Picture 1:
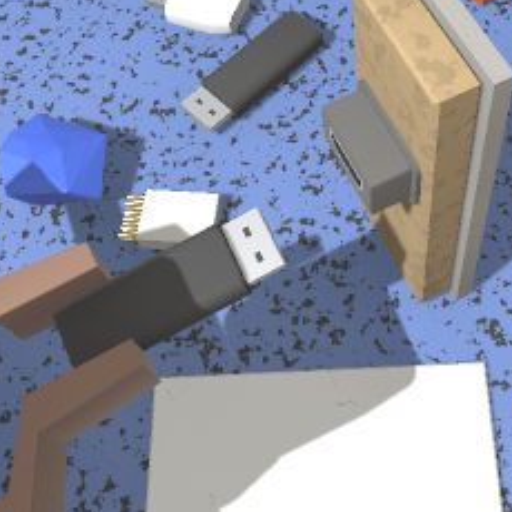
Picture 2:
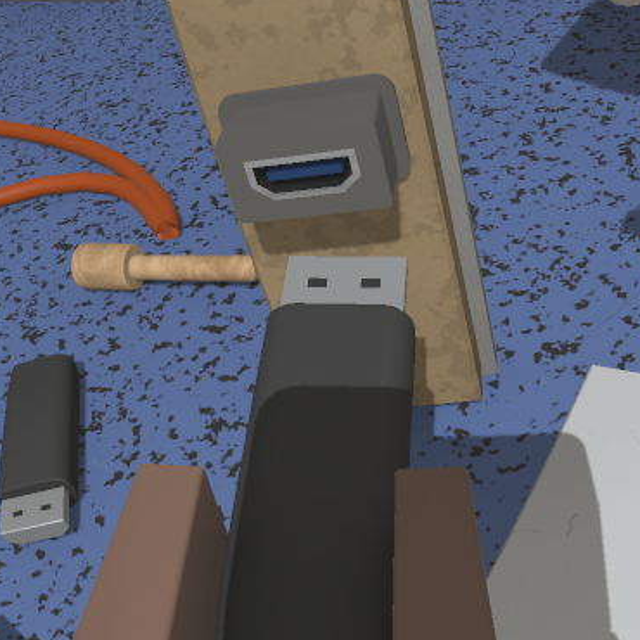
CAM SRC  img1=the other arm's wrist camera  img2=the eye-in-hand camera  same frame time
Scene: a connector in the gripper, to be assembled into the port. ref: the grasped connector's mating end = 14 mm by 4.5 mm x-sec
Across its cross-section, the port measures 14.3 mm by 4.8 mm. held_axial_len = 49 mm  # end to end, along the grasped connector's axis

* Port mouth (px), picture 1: (346, 161)
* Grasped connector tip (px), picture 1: (273, 237)
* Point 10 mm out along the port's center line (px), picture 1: (306, 179)
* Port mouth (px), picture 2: (303, 175)
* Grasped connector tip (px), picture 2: (349, 267)
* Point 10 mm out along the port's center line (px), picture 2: (292, 216)
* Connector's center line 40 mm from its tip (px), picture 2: (312, 585)
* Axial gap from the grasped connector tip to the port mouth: 22.3 mm
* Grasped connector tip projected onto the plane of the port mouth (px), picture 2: (366, 167)
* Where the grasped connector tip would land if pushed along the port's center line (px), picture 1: (365, 193)
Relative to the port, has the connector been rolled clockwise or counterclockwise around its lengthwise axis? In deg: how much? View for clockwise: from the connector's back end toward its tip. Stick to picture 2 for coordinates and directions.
Clockwise, 8°
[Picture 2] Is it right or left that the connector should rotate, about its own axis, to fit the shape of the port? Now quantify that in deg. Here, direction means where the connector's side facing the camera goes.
Left, 8°
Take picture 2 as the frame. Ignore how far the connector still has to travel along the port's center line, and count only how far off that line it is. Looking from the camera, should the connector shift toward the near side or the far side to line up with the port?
Far side
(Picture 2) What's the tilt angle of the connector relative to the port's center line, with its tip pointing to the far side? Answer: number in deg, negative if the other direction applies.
-10
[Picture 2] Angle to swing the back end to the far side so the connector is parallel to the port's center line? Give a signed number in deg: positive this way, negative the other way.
-10
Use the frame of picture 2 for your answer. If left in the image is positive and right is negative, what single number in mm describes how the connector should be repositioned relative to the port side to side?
+8.5 mm
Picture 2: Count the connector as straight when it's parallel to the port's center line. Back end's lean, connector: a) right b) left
a
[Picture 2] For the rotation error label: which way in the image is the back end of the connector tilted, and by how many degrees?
Right, 3°
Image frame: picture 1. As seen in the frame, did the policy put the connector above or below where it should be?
Below
